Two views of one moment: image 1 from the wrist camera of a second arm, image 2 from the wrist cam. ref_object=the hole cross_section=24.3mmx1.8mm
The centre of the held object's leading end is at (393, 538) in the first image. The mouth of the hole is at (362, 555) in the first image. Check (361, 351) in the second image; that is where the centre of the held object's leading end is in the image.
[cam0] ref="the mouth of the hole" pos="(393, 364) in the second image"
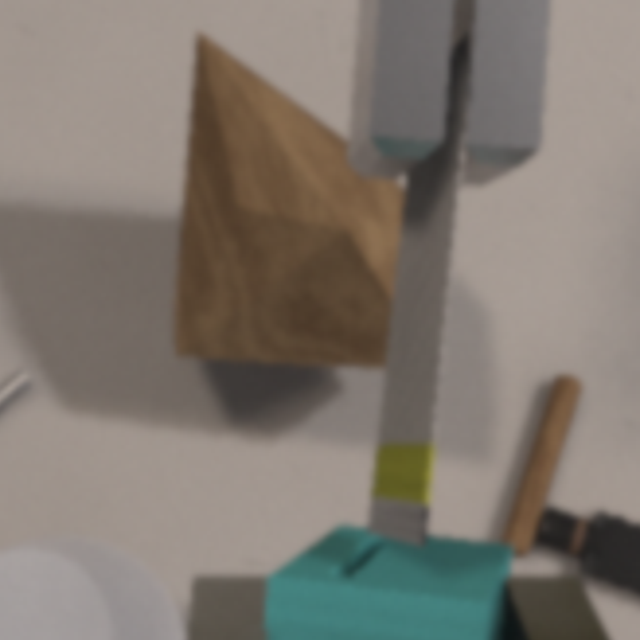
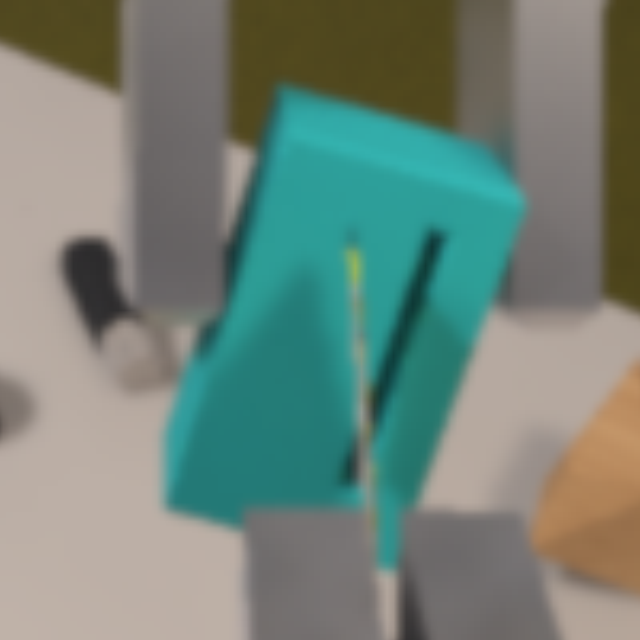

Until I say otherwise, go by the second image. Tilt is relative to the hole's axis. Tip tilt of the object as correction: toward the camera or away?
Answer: As correction, the tip should be tilted 6.2° away from the camera.

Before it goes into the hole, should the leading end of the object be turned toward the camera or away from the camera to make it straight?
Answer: away

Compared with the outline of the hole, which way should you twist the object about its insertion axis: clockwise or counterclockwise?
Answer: Twist it clockwise.

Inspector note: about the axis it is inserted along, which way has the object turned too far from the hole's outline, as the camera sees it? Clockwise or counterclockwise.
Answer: counterclockwise

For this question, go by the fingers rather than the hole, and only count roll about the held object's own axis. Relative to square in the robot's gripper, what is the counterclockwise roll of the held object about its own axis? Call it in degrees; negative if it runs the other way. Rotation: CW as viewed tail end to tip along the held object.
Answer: 6.2

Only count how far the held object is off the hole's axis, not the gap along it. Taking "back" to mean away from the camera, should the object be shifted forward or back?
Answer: back

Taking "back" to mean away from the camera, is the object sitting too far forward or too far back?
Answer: too far forward

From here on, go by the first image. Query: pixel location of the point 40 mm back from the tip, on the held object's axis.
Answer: (432, 171)

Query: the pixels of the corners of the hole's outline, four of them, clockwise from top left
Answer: (330, 574), (373, 537), (388, 538), (349, 576)

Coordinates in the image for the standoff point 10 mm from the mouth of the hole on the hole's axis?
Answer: (368, 461)

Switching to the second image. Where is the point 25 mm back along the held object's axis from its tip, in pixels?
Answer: (371, 525)

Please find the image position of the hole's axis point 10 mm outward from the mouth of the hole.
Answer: (405, 413)

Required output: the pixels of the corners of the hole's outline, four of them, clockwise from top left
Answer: (429, 231), (449, 237), (358, 493), (338, 487)

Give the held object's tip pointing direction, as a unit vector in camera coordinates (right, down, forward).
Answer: [0.05, -0.36, 0.93]

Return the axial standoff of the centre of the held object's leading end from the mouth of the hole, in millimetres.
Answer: 2 mm

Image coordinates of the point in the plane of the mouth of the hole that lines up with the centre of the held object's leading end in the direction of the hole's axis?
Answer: (359, 340)

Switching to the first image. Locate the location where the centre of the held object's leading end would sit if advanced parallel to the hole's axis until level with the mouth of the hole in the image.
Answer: (392, 560)
